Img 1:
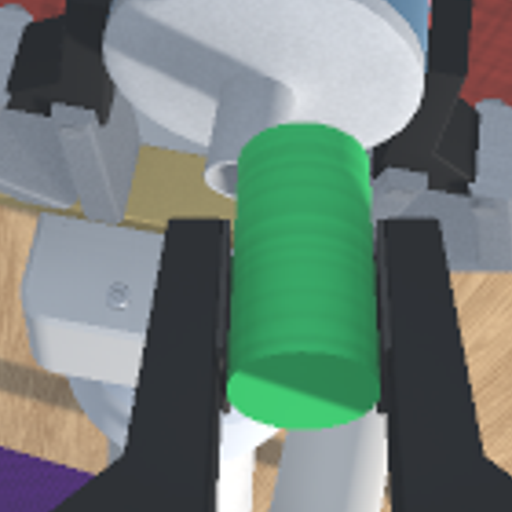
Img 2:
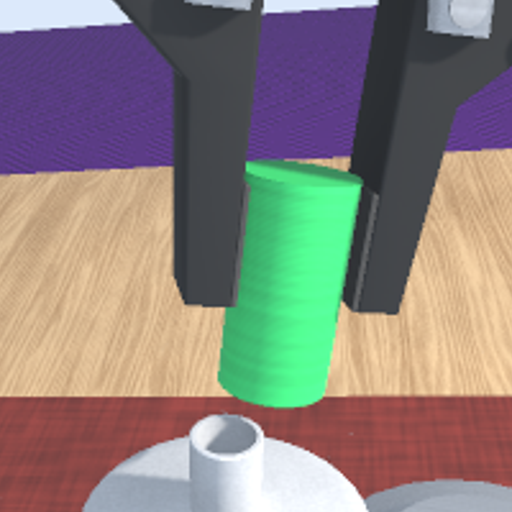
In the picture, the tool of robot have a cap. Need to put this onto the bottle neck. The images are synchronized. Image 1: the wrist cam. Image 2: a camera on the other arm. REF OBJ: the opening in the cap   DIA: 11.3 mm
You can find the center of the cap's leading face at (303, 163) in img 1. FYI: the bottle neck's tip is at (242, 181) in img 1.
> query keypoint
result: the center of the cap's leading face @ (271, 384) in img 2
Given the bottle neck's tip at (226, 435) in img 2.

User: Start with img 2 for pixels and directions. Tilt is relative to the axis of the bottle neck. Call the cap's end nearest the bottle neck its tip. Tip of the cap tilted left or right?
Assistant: Left
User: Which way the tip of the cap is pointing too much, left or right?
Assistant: It points too much to the left.
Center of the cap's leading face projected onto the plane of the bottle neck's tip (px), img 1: (304, 152)
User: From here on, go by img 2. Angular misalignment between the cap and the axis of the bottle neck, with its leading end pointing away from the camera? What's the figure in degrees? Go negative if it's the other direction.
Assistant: -10
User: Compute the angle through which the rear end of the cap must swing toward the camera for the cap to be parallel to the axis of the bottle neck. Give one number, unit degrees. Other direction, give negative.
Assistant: +10
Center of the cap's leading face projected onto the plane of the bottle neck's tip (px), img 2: (270, 393)
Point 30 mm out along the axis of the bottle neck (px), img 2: (228, 233)
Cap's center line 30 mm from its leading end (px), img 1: (303, 388)
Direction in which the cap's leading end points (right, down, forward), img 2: [-0.11, 0.88, 0.47]
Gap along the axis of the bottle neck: 1.7 mm
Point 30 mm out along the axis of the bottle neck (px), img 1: (202, 409)
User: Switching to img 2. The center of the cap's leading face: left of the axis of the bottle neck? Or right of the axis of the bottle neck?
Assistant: Right
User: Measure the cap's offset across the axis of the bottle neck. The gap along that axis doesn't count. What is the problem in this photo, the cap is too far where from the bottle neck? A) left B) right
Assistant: B
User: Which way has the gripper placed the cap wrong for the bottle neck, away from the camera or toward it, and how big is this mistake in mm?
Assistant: Away from the camera, 10.4 mm.
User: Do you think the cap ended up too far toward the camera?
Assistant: No
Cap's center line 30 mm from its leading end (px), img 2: (300, 177)
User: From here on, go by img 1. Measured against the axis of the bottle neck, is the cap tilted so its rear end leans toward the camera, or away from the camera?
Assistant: Toward
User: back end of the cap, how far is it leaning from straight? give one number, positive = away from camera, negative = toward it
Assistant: -10°
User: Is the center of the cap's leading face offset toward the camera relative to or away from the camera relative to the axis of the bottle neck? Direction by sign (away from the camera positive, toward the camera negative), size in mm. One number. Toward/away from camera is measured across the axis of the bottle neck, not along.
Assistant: -9.8
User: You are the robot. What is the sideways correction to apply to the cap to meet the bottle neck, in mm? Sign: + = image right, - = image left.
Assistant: -7.1 mm
